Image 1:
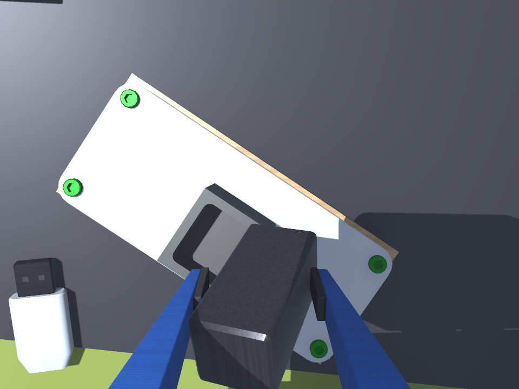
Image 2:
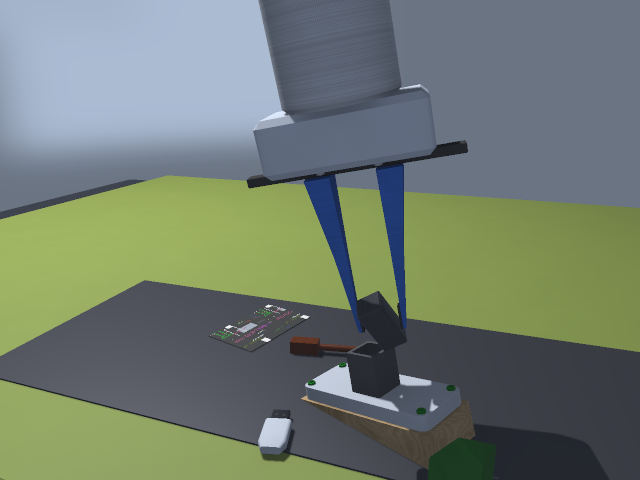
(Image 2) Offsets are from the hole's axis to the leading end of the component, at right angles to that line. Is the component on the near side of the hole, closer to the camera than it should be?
Yes
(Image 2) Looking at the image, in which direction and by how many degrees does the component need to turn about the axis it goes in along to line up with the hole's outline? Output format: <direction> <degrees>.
clockwise 33.8
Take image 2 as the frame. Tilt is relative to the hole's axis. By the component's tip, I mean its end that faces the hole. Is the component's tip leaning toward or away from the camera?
It's leaning away from the camera.
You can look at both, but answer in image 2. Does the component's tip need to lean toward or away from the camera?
It needs to lean toward the camera.
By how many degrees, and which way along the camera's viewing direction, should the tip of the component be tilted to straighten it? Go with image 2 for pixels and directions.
24.8° toward the camera
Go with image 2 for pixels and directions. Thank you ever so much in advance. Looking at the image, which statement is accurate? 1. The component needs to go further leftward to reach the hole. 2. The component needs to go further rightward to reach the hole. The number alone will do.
1
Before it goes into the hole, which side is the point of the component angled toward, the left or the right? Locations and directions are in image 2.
It's angled toward the right.
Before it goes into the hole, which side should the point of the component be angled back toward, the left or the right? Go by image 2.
It should be angled back toward the left.
